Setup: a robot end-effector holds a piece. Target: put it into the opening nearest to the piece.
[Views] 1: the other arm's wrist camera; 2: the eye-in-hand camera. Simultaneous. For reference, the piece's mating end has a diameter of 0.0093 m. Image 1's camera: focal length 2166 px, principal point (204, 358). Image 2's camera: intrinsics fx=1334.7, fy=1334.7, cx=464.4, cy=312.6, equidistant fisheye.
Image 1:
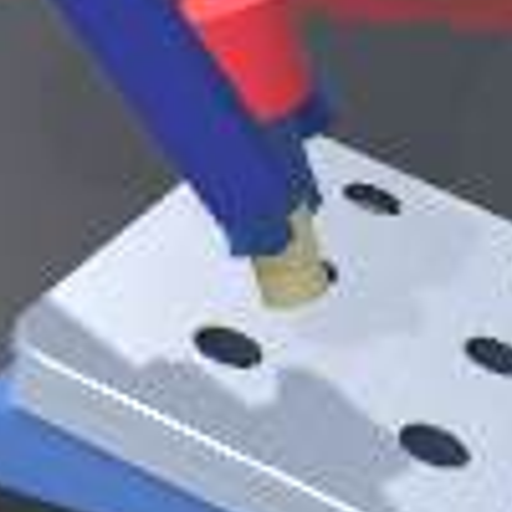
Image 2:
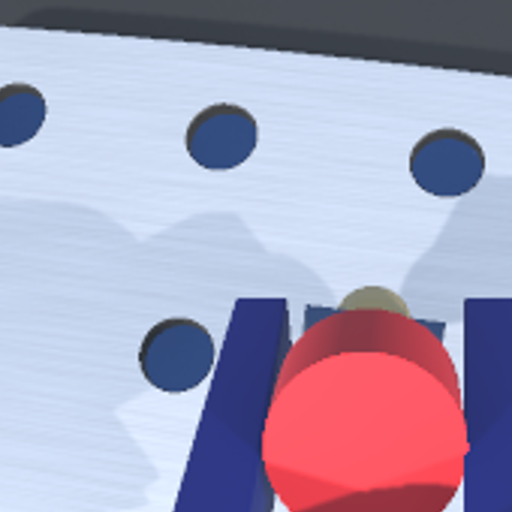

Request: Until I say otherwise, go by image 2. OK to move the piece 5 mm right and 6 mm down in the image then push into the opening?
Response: No. Tilt the piece's rear end 2.8° left and 32.0° up in the image, pivoting on its leading end. Then make that move, and push it straight in.
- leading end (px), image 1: (296, 294)
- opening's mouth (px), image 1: (228, 346)
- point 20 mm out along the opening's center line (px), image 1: (272, 221)
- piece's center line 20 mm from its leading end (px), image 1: (258, 160)
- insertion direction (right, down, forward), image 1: [-0.28, 0.82, 0.50]
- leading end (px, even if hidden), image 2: (373, 322)
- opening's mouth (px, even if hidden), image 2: (413, 386)
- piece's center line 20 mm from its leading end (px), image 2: (369, 372)
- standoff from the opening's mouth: 9 mm
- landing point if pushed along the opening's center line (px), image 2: (377, 341)
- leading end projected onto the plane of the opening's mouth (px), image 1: (276, 347)
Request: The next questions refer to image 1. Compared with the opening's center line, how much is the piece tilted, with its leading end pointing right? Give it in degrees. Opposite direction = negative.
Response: 32.2
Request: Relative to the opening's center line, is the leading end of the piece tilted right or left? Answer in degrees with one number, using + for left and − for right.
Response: -32.2
